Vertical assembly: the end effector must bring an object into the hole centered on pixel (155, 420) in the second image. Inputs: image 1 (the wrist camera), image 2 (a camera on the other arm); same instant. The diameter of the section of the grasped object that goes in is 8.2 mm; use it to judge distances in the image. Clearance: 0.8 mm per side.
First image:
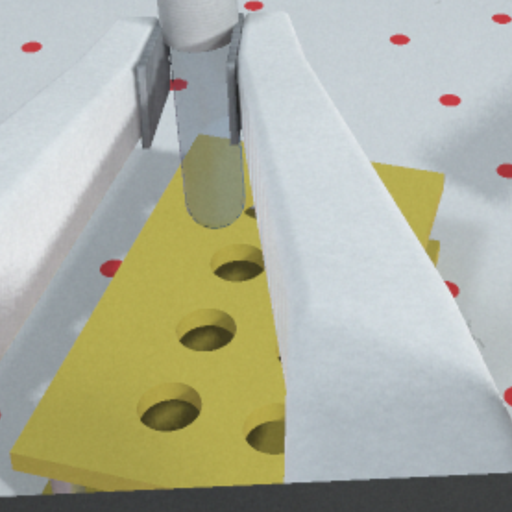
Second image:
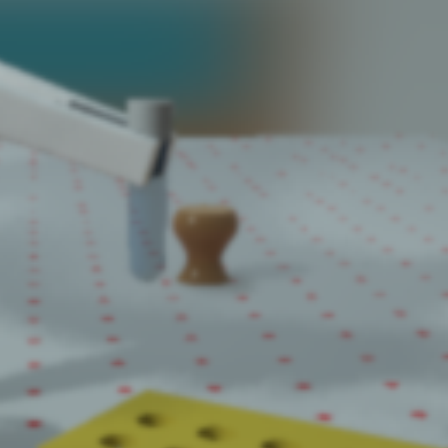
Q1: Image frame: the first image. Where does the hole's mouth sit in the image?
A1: (169, 406)
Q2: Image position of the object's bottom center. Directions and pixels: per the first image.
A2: (217, 221)
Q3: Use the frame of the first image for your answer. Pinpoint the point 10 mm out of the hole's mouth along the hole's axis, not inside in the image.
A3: (165, 359)
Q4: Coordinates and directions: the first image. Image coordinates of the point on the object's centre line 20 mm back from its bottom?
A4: (206, 101)
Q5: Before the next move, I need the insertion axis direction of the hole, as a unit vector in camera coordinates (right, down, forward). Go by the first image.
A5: [-0.01, 0.85, 0.53]
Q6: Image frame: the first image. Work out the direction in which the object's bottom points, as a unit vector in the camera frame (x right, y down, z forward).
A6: [0.02, 0.85, 0.53]
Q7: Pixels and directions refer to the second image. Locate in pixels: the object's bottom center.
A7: (146, 281)
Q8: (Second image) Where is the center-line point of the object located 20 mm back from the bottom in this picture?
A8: (148, 190)
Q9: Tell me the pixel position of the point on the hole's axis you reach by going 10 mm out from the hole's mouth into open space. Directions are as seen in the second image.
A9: (156, 381)
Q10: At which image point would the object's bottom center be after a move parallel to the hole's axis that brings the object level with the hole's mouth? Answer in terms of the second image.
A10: (144, 432)
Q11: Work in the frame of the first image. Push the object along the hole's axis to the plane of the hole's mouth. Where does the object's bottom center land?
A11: (226, 407)
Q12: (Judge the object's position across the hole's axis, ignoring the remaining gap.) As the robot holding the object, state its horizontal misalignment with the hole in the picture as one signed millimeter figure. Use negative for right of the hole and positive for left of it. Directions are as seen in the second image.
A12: +3 mm
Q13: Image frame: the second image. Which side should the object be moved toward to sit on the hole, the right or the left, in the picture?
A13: right
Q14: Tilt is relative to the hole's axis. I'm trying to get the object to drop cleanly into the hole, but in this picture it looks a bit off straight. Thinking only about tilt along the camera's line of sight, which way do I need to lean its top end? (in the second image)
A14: Toward the camera
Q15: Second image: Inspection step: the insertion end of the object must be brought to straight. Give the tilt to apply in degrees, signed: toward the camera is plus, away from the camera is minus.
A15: -2°
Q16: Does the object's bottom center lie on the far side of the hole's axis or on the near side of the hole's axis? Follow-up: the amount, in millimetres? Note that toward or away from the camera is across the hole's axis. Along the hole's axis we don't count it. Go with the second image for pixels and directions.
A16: 8 mm to the near side
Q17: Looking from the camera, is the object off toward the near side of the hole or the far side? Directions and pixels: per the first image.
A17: Near side
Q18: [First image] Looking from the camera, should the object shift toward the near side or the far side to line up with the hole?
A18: Far side
